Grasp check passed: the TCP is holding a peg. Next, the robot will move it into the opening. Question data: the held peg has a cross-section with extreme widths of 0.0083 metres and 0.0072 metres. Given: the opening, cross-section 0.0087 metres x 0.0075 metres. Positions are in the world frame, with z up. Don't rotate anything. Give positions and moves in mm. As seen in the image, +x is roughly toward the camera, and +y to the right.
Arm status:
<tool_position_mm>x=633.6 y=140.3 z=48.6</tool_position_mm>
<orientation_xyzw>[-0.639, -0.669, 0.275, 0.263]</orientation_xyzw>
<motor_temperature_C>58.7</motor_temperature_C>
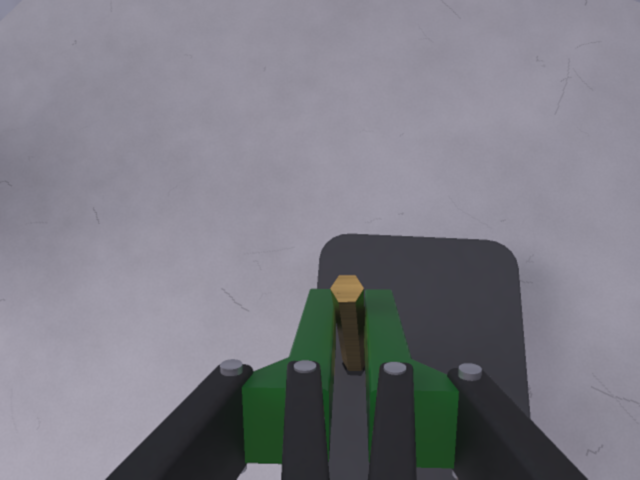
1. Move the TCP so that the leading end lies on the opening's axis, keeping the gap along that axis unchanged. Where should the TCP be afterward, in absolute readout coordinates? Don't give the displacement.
x=634.4 y=140.3 z=48.6

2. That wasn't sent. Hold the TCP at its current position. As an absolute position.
x=633.6 y=140.3 z=48.6
